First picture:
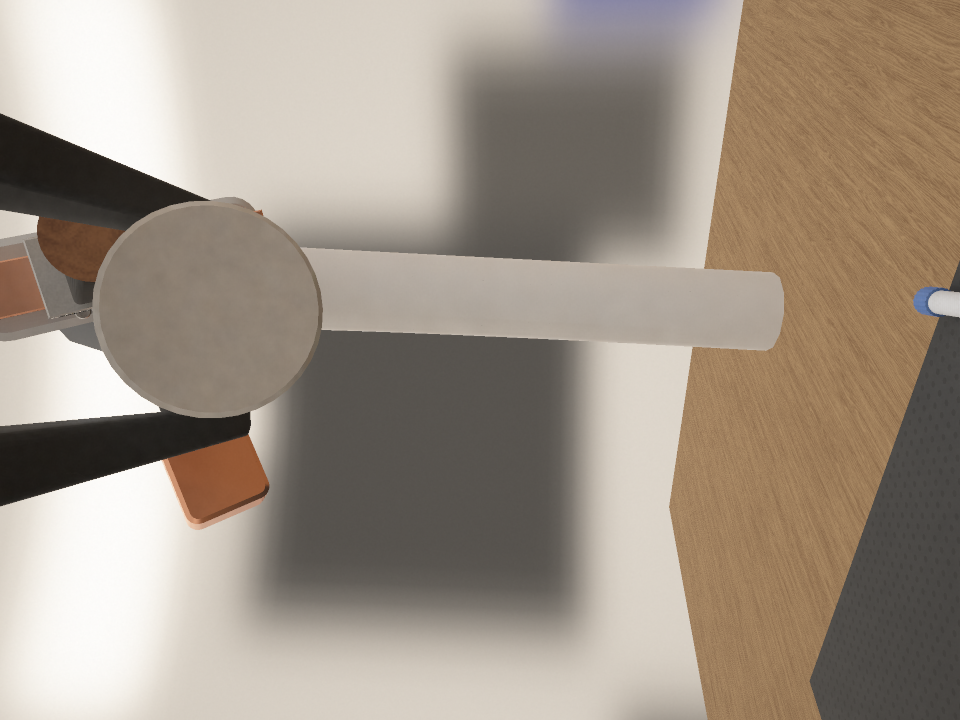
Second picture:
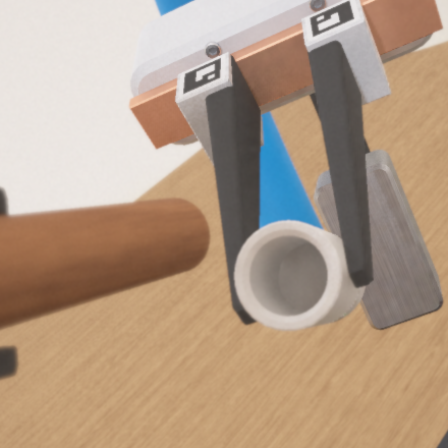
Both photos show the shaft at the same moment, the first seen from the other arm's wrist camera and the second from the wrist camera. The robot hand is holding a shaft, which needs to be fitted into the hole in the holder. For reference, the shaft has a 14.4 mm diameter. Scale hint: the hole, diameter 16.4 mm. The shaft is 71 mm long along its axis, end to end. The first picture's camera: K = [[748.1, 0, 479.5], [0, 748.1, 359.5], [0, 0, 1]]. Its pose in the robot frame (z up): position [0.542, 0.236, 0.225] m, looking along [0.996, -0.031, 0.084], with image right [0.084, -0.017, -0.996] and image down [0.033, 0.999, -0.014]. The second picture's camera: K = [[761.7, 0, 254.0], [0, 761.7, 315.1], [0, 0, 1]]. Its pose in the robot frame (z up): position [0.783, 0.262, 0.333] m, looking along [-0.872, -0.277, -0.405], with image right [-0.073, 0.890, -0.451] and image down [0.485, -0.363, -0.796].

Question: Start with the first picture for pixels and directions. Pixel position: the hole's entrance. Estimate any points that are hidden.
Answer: (192, 328)
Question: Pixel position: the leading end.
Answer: (90, 234)
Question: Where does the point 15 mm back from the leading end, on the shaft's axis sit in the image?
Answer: (107, 238)
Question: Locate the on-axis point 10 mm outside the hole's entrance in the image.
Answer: (187, 332)
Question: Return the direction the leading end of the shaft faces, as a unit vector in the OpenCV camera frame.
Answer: [0.30, 0.11, -0.95]
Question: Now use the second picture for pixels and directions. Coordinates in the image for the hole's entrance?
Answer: (286, 275)
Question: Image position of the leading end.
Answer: (175, 235)
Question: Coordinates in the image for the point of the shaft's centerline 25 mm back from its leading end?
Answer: (106, 249)
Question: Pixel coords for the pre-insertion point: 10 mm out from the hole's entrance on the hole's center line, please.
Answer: (273, 274)
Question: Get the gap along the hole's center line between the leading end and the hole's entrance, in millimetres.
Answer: 13
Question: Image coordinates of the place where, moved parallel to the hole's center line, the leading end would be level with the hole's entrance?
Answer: (199, 239)
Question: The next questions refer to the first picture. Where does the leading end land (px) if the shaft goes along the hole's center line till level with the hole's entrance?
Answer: (85, 217)
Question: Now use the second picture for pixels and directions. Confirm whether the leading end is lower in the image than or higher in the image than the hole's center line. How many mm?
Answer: 5 mm higher
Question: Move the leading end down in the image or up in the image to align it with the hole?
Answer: Down
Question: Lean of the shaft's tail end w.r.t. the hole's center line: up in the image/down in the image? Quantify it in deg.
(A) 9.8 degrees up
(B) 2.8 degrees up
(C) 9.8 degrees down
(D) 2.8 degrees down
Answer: C
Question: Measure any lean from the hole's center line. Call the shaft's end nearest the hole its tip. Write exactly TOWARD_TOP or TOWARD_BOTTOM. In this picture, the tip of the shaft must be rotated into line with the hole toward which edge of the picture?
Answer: TOWARD_BOTTOM
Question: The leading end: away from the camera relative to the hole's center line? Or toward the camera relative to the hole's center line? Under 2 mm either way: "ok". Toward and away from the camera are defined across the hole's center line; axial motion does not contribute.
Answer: Away
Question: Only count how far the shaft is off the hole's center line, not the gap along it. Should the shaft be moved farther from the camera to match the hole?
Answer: No
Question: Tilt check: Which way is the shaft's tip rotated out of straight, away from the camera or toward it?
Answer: The tip is rotated 3.1° toward the camera.
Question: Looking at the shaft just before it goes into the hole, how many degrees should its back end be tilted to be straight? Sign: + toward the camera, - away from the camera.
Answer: +3.1°
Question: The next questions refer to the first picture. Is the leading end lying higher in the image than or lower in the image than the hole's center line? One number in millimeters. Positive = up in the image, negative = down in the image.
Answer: 15
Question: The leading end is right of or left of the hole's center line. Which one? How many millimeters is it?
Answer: 14 mm left
